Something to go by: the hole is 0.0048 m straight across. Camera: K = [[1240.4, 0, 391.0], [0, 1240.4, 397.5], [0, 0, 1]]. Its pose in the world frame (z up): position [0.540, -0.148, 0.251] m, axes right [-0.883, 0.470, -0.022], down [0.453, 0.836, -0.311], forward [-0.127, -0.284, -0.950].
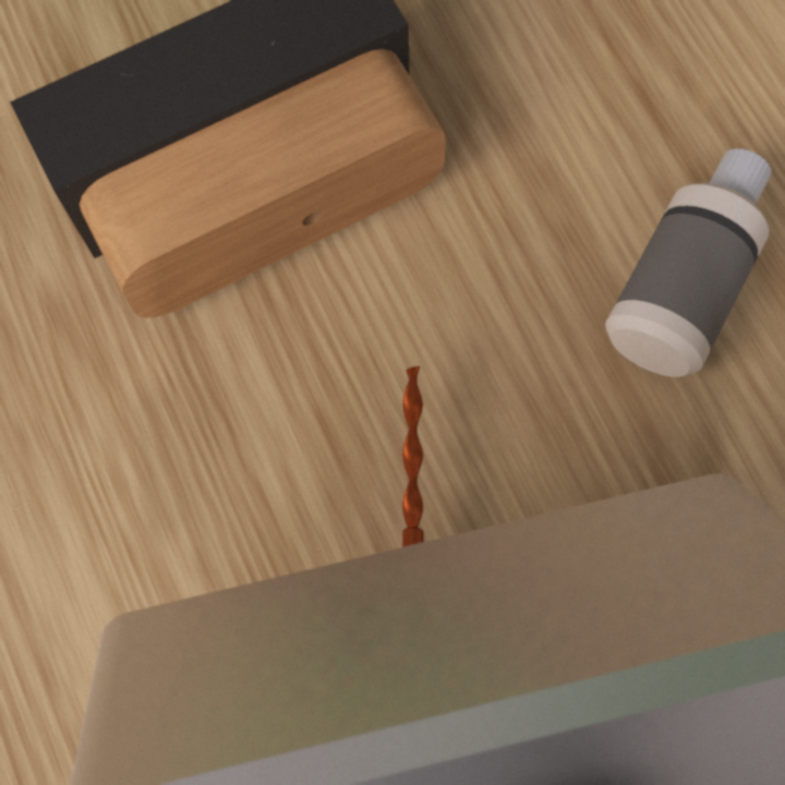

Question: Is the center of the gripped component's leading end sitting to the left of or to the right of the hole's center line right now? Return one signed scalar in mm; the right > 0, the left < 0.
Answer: 2.7
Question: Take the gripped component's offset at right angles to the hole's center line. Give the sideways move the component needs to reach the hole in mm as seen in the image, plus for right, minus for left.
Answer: -2.7 mm
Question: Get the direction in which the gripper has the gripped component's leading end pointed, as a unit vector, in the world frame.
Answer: [-0.47, -0.88, 0.00]
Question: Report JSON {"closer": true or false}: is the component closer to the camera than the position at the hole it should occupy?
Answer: {"closer": false}
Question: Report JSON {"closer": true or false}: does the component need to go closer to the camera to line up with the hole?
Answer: {"closer": true}
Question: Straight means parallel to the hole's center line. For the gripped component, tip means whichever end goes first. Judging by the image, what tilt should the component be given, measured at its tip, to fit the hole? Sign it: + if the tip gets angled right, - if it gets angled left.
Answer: -27.9°
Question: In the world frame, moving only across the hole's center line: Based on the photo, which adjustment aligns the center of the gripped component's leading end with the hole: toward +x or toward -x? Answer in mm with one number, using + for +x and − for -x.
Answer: 3.1
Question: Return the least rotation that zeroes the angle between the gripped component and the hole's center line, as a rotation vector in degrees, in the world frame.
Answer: [0, 0, 28]
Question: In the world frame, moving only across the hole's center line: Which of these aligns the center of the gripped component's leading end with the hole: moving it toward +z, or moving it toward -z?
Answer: +z
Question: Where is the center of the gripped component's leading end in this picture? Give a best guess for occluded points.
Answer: (412, 368)
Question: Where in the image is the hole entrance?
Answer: (312, 218)
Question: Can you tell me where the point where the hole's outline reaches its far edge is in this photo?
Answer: (314, 222)
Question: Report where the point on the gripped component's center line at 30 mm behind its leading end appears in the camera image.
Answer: (413, 512)
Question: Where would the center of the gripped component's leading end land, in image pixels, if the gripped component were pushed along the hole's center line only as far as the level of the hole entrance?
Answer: (326, 216)
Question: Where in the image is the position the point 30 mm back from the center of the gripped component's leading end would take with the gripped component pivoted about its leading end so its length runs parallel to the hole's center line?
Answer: (485, 494)
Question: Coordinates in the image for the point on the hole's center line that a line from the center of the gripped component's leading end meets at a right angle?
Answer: (399, 372)
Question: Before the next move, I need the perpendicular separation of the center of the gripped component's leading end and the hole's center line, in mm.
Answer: 3.8 mm
